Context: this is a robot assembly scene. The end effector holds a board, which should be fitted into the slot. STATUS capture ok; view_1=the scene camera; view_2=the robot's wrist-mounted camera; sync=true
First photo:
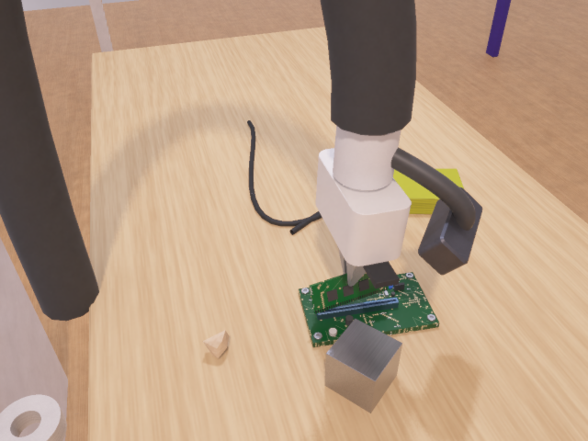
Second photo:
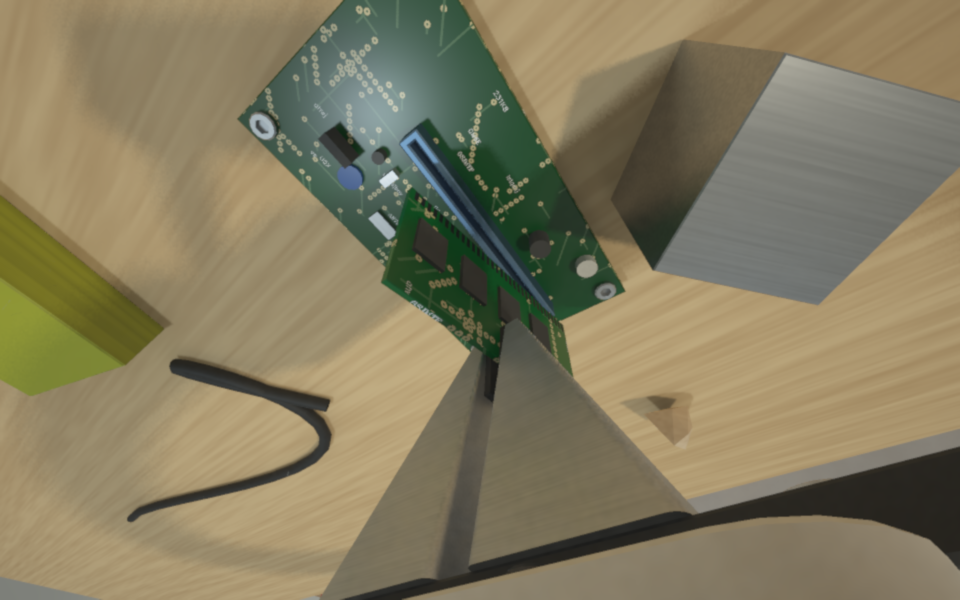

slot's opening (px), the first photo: (358, 305)
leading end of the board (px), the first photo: (351, 301)
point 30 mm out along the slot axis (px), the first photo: (360, 280)
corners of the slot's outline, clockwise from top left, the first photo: (320, 310), (394, 299), (395, 300), (320, 312)
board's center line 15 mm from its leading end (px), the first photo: (350, 288)
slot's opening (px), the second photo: (488, 242)
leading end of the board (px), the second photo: (498, 268)
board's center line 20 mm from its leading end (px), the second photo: (500, 321)
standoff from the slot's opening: 6.5 mm
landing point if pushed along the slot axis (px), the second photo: (498, 256)
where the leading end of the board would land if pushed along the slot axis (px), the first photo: (351, 306)
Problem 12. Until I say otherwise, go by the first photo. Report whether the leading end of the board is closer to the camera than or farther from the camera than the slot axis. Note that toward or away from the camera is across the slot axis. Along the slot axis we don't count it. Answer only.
closer
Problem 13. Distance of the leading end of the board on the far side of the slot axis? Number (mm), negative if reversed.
-1.8
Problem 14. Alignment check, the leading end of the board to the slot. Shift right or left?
right
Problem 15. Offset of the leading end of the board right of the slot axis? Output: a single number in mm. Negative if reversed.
-5.4
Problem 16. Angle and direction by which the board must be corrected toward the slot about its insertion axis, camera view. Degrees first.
6° clockwise
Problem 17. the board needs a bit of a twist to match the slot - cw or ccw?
cw
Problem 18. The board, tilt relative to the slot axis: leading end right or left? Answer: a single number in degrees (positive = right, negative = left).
+8
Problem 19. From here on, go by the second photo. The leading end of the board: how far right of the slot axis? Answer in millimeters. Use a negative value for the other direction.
+3.2
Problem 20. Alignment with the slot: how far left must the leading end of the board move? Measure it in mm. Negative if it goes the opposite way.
+3.2
